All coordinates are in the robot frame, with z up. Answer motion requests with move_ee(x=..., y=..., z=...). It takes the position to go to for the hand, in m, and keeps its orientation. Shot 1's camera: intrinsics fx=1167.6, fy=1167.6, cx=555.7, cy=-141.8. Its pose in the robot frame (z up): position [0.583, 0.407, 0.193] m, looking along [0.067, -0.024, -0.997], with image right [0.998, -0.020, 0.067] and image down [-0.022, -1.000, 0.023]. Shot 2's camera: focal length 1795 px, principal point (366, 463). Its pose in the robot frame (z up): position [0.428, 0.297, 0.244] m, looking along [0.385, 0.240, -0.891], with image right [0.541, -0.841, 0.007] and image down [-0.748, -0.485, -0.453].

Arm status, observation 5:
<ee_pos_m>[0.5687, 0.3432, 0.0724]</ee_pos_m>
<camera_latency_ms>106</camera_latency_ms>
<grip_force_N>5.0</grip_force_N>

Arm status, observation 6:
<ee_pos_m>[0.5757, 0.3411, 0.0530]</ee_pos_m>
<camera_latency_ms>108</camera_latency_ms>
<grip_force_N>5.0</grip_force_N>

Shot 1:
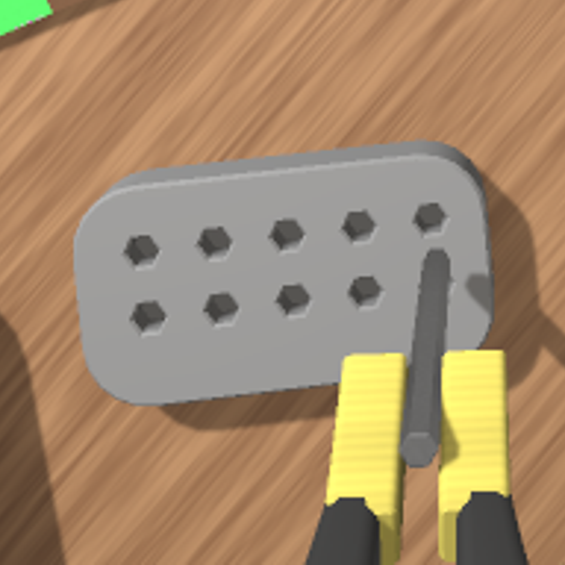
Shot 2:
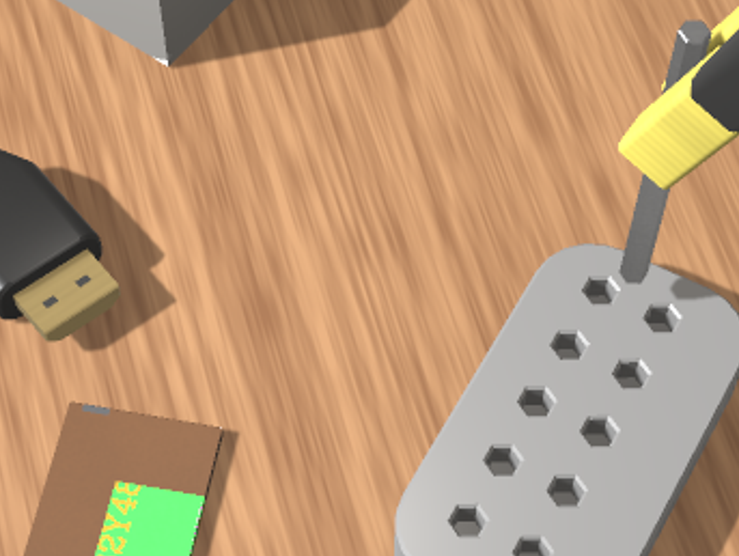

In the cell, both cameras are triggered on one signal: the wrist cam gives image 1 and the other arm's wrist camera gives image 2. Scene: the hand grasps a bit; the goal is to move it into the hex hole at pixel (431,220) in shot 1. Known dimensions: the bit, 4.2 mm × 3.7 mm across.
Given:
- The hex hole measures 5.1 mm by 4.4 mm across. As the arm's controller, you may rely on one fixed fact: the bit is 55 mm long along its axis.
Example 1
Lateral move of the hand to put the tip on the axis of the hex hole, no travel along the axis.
move_ee(x=0.5747, y=0.3451, z=0.0530)

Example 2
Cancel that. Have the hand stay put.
move_ee(x=0.5757, y=0.3411, z=0.0530)
